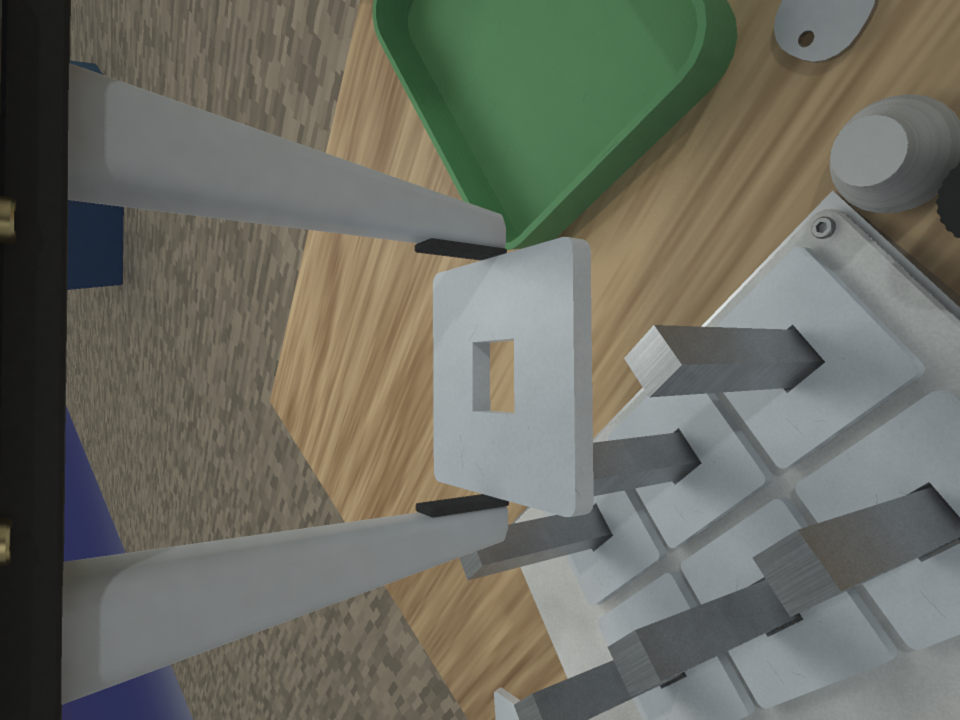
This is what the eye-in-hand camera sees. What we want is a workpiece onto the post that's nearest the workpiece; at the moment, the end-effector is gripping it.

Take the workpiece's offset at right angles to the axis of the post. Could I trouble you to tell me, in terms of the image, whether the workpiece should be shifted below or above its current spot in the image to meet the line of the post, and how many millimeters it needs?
Above, 2.4 mm
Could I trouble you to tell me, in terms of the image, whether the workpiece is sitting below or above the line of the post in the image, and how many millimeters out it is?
Below, 2.4 mm
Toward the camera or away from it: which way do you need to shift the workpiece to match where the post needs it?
Toward
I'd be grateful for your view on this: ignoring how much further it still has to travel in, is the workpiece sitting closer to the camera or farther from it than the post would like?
farther
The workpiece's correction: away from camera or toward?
Toward the camera.
